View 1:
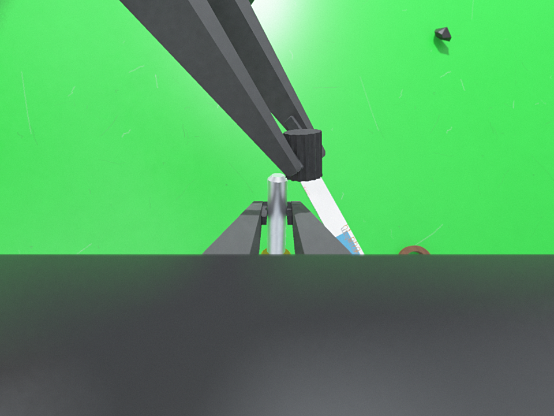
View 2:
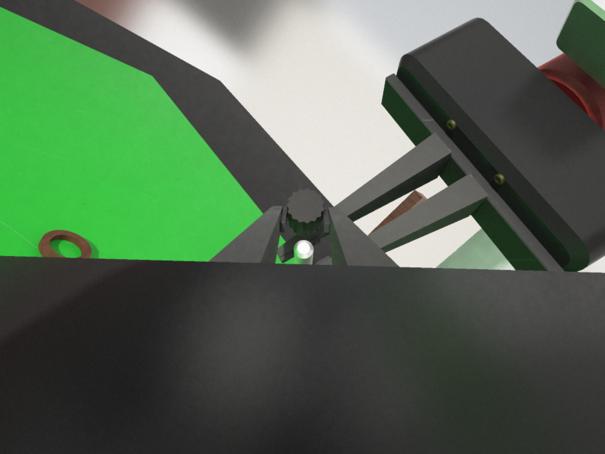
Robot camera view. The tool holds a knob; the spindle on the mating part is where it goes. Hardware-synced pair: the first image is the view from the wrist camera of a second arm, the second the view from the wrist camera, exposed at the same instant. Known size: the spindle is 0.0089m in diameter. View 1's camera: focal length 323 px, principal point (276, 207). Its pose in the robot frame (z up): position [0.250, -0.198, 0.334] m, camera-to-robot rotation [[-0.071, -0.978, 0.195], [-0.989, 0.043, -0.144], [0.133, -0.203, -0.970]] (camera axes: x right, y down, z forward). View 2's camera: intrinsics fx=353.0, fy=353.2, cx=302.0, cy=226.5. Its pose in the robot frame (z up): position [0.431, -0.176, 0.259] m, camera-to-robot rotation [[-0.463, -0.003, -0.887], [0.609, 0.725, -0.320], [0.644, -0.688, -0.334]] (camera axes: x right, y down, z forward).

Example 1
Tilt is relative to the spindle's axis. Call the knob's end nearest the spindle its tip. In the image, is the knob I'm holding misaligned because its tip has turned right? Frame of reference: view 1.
Yes
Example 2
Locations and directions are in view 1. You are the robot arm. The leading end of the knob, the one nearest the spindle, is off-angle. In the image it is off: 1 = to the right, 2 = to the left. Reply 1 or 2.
1
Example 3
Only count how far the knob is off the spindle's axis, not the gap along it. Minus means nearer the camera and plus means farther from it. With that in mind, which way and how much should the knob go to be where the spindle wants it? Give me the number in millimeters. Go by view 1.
+6 mm
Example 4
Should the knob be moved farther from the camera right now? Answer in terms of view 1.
Yes
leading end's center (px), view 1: (303, 176)
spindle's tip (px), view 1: (277, 175)
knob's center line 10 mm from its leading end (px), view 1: (303, 152)
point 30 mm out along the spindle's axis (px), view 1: (279, 102)
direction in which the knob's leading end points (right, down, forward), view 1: [0.06, 0.93, 0.37]
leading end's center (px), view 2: (305, 220)
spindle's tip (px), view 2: (303, 247)
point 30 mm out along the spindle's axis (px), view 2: (304, 219)
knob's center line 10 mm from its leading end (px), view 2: (305, 212)
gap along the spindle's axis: 2 mm
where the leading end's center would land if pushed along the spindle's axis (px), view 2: (305, 222)
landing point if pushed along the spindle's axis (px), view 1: (303, 180)
